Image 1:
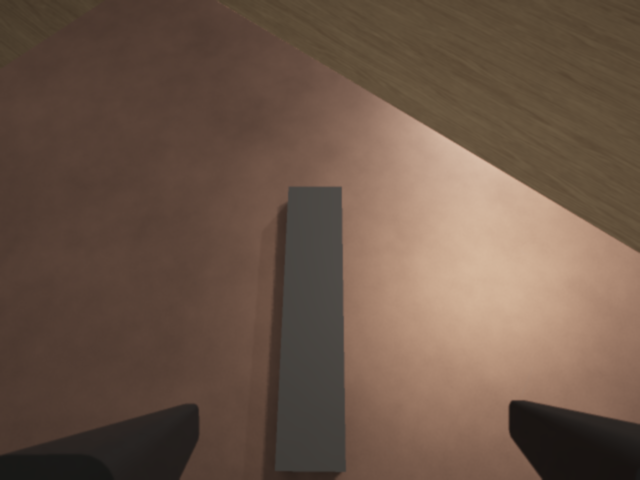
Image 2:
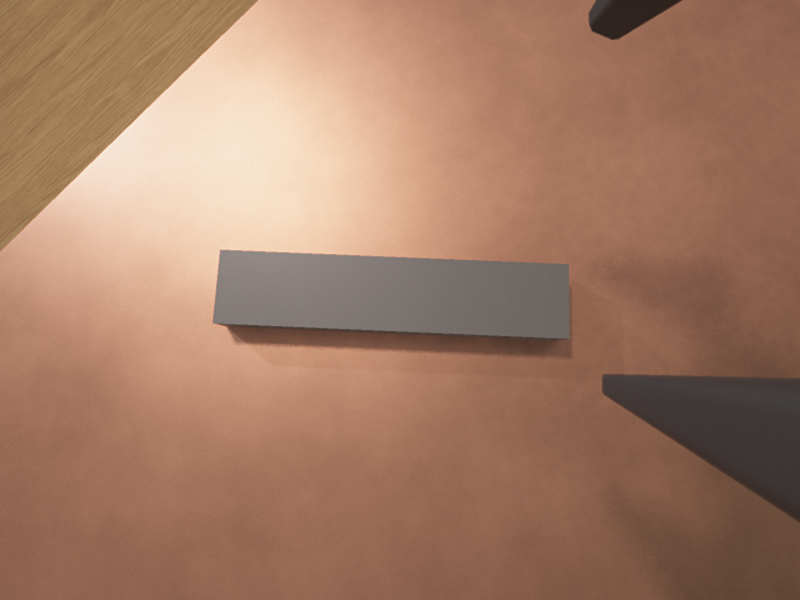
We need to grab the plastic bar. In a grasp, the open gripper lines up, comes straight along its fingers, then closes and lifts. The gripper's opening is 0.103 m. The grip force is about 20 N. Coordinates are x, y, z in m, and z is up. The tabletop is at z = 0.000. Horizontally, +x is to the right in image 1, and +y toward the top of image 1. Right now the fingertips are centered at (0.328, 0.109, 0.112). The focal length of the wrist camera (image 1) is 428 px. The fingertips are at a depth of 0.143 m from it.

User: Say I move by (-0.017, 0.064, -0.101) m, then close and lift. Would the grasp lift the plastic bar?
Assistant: Yes
